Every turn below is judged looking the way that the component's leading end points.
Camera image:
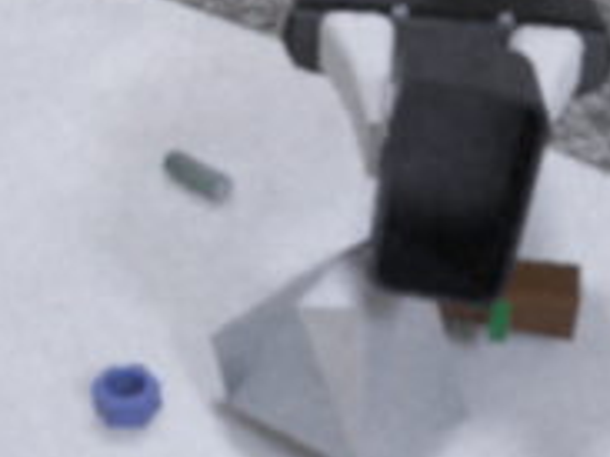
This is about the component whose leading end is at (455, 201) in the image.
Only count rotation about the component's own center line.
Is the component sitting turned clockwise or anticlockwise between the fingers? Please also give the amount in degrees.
anticlockwise, 5 deg
